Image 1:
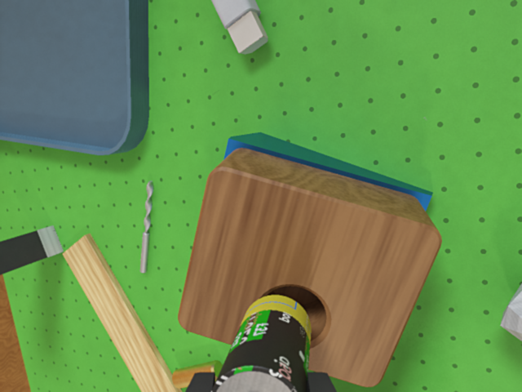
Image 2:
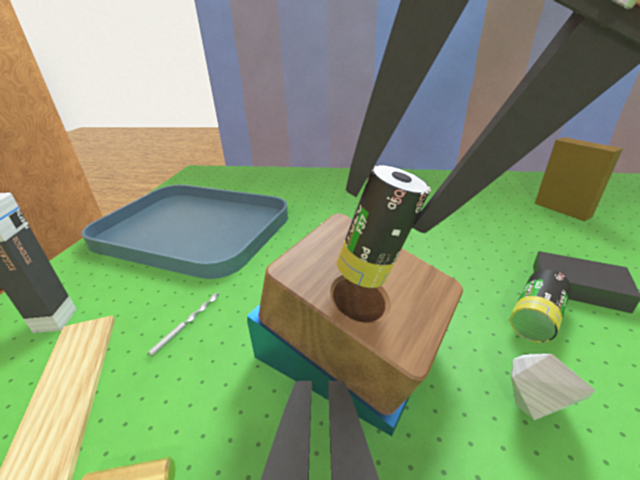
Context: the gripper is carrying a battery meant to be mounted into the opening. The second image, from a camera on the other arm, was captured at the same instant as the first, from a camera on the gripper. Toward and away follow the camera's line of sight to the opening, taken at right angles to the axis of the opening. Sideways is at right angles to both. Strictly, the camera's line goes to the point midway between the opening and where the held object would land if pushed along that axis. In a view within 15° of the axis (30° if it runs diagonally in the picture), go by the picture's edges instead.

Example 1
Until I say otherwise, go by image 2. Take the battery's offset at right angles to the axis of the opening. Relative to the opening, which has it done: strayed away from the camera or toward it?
away

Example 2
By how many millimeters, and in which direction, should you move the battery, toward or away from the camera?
4.1 mm toward the camera

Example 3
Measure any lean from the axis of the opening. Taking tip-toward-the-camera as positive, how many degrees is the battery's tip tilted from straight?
9 degrees
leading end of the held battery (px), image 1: (276, 327)
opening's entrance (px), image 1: (292, 318)
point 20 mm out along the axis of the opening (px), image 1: (287, 350)
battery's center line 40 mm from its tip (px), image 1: (261, 390)
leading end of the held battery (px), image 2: (361, 270)
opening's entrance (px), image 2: (360, 296)
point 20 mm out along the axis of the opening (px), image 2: (373, 270)
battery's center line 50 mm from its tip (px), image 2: (401, 178)
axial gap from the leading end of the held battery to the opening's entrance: 13.0 mm
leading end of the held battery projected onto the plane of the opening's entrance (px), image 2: (353, 287)
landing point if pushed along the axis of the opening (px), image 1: (280, 308)

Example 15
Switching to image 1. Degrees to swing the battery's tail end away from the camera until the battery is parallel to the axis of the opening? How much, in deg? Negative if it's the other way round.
+9

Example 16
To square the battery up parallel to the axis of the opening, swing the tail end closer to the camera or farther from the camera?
farther

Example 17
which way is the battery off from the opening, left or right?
left

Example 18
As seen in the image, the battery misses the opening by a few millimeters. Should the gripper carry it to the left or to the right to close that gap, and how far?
To the right, 5.4 mm
